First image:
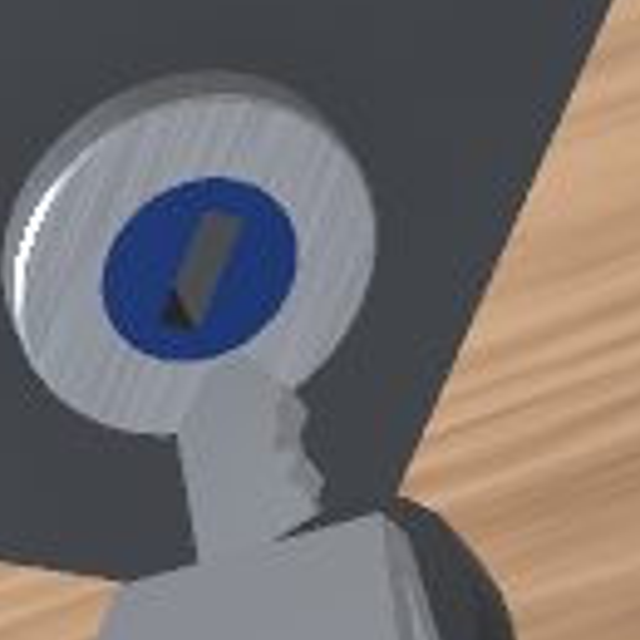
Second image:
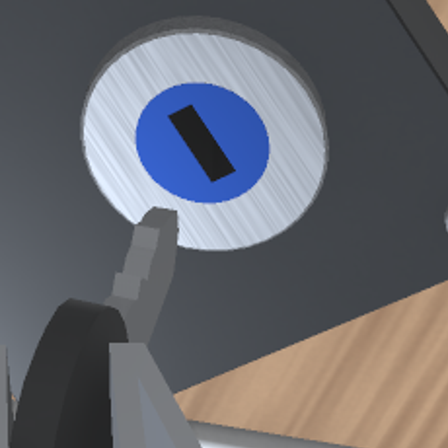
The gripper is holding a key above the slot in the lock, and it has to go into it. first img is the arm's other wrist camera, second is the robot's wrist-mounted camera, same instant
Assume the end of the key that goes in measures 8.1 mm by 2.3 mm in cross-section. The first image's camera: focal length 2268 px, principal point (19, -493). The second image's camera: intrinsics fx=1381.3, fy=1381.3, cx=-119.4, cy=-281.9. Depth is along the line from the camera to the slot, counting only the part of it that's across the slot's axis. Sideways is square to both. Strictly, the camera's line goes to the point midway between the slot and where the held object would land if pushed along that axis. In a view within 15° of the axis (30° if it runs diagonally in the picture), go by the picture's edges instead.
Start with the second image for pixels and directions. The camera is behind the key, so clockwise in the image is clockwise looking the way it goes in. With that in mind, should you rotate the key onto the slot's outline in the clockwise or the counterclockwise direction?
Rotate it in the counterclockwise direction.

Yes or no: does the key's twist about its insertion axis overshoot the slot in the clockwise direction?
Yes

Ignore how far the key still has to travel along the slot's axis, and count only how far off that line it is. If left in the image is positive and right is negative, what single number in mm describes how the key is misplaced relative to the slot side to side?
+2.9 mm

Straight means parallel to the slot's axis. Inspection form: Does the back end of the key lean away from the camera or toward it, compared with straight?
The back end leans 8° away from the camera.

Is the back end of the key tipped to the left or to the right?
left

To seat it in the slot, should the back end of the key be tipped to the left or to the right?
right

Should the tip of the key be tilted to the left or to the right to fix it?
The tip should be tilted to the left.

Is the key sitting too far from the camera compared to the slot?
Yes

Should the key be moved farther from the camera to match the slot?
No
